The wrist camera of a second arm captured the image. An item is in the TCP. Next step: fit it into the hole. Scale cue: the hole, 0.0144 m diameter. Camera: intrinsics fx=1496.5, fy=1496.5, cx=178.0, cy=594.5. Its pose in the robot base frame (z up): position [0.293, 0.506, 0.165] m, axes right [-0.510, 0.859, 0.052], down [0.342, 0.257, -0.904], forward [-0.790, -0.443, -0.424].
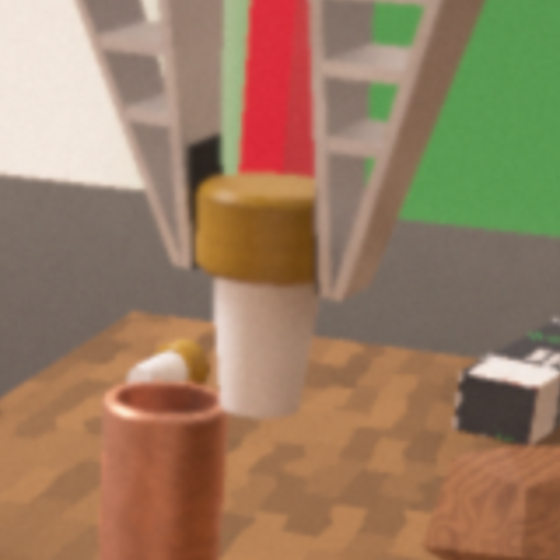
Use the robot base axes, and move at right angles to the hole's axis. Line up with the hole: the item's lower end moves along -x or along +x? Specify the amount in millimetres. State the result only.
3.0 mm +x

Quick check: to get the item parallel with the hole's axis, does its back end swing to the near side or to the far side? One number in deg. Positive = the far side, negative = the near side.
0

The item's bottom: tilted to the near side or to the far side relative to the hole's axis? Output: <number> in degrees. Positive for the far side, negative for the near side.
0

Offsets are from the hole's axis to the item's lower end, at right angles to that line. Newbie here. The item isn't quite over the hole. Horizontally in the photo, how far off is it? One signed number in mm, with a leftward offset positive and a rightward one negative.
-12.7 mm

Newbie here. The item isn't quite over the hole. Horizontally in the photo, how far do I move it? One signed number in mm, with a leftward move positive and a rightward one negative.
+12.7 mm

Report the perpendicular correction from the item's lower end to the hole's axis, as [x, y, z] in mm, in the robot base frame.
[3.0, -12.8, 0.0]

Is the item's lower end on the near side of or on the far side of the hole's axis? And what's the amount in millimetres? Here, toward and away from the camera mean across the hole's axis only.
3.4 mm to the near side

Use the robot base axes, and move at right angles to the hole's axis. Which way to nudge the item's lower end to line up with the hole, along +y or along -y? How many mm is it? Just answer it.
12.8 mm -y

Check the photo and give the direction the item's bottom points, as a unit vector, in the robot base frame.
[-0.01, 0.01, -1.00]
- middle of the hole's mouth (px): (167,398)
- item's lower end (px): (259,405)
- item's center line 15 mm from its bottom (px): (266,296)
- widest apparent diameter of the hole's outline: 104 px
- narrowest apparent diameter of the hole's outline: 32 px
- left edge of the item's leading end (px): (220,403)
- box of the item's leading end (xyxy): [220, 393, 298, 418]
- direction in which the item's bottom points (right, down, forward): [-0.04, 0.90, 0.42]
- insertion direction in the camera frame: [-0.05, 0.90, 0.42]
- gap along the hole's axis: 0.9 mm
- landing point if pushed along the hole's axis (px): (259,411)
